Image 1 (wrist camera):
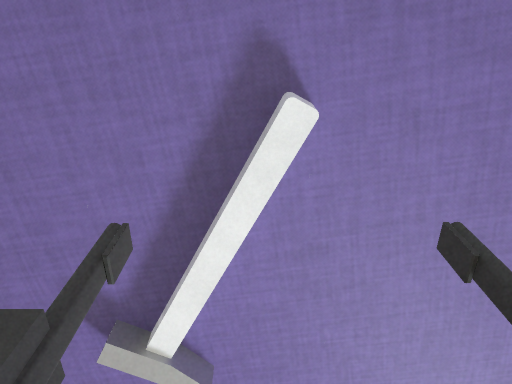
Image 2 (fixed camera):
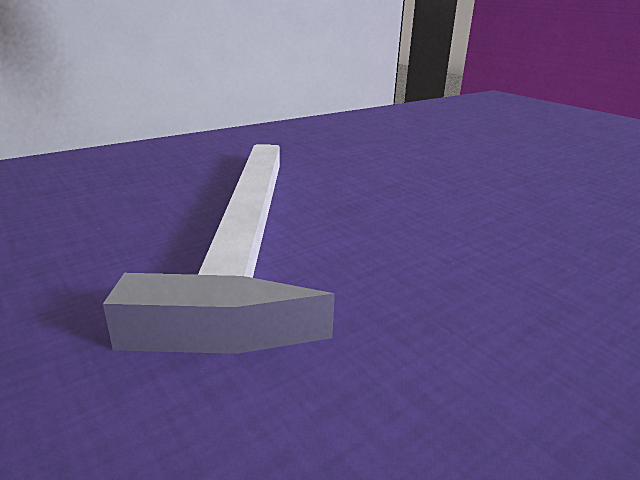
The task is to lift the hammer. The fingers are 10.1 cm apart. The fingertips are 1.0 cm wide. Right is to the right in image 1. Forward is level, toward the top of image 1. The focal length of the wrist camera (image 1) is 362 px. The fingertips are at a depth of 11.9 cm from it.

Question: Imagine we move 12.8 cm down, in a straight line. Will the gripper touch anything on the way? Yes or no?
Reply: No
